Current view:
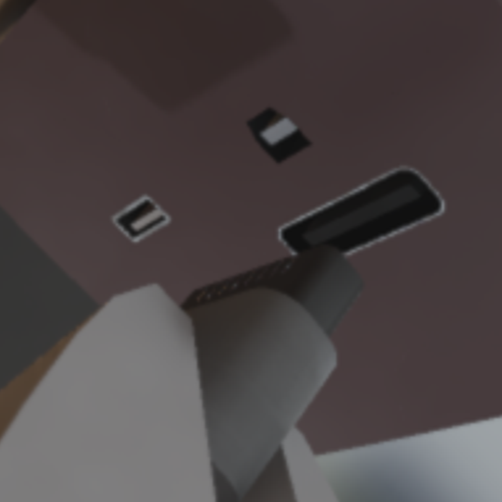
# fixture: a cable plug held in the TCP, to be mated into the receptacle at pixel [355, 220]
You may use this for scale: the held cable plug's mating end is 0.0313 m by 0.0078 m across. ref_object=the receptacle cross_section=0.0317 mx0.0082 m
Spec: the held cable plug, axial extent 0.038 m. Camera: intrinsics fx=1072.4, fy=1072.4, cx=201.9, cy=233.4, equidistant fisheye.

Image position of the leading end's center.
(272, 289)
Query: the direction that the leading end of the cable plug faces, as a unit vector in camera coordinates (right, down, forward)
[0.54, -0.62, 0.57]
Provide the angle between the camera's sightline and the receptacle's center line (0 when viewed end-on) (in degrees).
51 degrees
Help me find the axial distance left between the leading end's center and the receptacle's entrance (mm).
21.5 mm
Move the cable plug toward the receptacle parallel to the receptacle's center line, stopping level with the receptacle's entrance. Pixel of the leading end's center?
(344, 186)
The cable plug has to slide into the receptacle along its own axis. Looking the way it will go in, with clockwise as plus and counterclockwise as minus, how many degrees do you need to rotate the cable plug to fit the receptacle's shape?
-4°
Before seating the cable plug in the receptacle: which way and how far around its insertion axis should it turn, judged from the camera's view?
counterclockwise 4°
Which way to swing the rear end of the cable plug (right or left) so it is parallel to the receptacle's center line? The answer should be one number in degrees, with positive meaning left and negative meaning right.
-2
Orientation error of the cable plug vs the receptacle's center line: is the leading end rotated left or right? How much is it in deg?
Right, 2 degrees
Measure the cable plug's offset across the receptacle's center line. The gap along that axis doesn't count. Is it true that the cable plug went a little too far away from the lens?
No
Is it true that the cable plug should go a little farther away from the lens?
Yes
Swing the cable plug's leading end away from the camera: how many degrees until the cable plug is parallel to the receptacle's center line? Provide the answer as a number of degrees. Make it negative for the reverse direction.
-1
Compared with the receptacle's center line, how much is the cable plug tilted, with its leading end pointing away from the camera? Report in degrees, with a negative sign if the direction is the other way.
1
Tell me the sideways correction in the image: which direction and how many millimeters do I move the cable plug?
Right, 4.1 mm
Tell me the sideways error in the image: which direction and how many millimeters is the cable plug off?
Left, 4.1 mm
